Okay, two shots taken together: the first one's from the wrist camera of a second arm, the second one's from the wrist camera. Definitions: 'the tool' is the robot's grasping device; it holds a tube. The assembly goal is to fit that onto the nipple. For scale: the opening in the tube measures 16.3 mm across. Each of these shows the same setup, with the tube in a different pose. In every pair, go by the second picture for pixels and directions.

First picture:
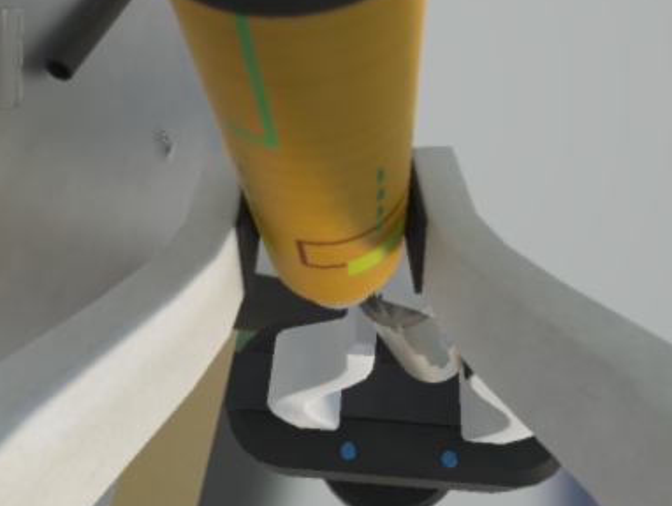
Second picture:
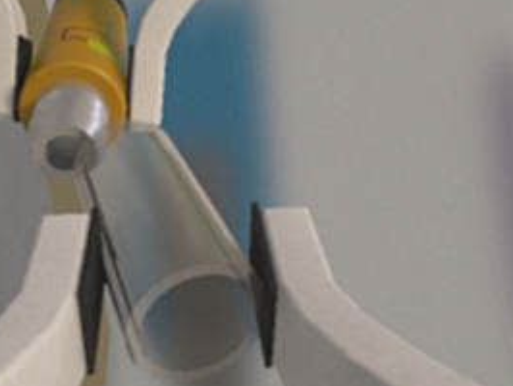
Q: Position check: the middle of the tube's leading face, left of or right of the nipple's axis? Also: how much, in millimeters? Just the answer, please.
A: Right, 11.6 mm
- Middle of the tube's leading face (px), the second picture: [125, 165]
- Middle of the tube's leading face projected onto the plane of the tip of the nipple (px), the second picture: [125, 156]
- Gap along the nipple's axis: 3.5 mm

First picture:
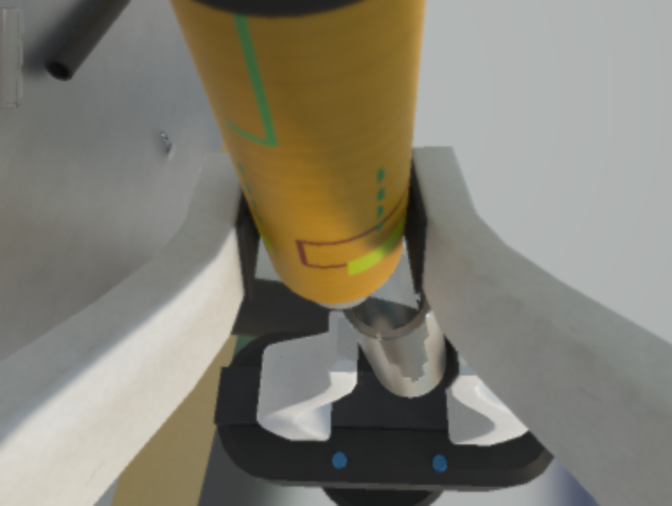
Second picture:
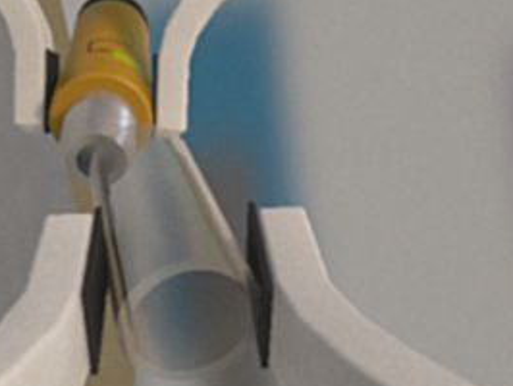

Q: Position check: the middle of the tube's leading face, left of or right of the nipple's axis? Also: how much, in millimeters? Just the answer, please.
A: Right, 8.9 mm

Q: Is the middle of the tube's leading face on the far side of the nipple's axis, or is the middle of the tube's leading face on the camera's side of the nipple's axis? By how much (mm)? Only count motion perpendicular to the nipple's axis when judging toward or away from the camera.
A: Camera's side, 1.8 mm
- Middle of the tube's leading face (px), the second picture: [141, 170]
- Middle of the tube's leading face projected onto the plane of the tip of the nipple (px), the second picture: [141, 156]
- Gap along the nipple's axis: 5.7 mm

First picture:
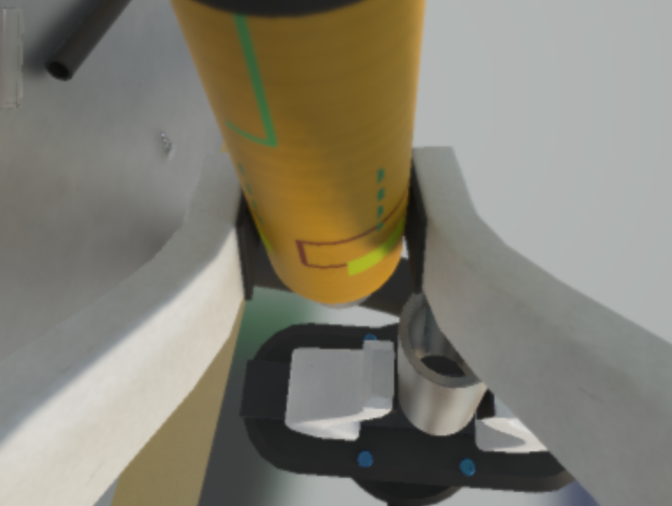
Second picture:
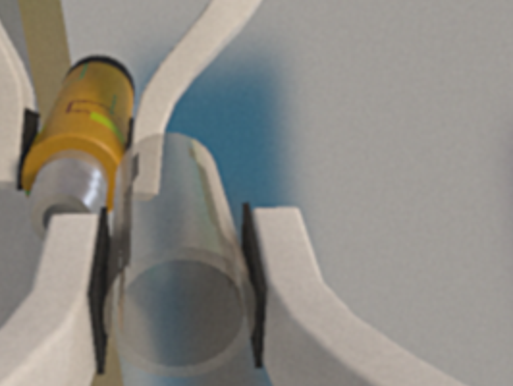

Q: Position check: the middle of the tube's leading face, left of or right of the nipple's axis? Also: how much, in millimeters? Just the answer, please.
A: Right, 19.4 mm

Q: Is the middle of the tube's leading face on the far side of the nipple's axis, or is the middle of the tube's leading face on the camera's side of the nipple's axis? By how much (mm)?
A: Camera's side, 12.6 mm
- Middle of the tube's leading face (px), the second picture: [167, 180]
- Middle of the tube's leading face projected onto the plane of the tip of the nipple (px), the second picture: [166, 177]
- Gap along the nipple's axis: 1.3 mm

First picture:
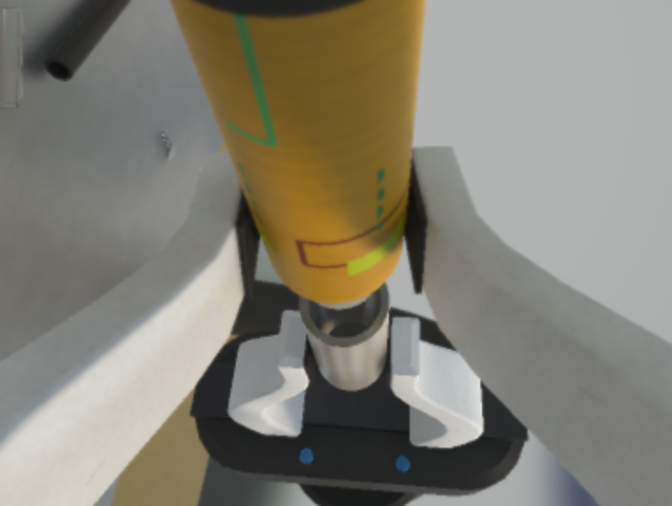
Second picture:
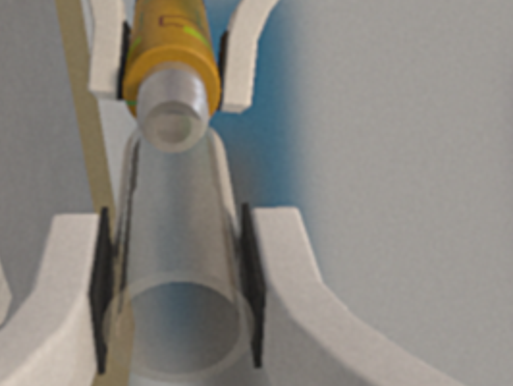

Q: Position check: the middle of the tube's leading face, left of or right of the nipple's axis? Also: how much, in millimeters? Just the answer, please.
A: 0.0 mm

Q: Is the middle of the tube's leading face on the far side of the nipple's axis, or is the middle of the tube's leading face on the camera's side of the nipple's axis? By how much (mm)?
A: 0.0 mm
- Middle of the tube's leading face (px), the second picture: [173, 159]
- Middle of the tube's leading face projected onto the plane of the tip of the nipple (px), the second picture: [173, 127]
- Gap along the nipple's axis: 14.2 mm

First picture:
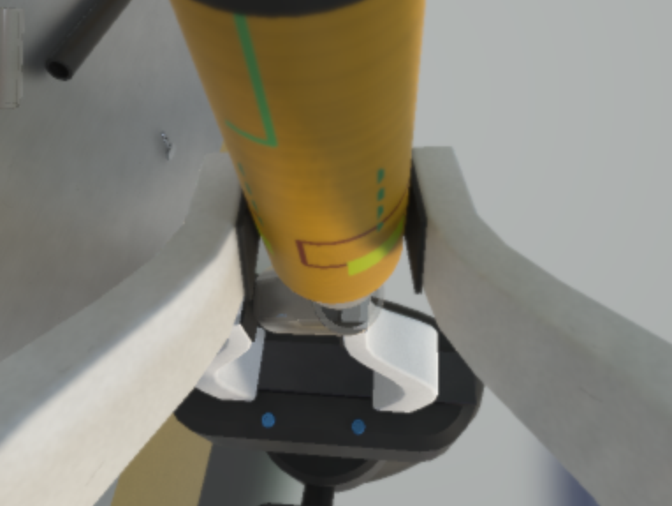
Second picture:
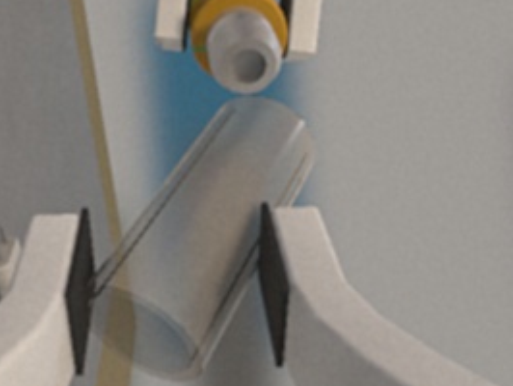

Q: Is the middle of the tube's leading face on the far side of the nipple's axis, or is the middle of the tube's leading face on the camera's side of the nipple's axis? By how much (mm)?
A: Far side, 5.0 mm
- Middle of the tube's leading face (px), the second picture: [264, 140]
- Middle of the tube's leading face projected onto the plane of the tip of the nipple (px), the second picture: [249, 88]
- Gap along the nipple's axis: 24.2 mm
